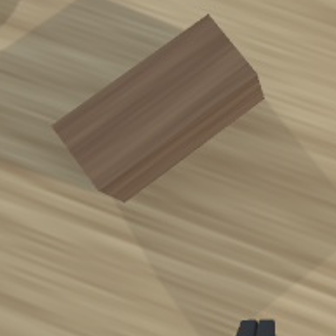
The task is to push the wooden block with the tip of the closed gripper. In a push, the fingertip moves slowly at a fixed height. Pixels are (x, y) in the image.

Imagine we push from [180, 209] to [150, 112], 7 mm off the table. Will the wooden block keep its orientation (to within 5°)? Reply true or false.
false
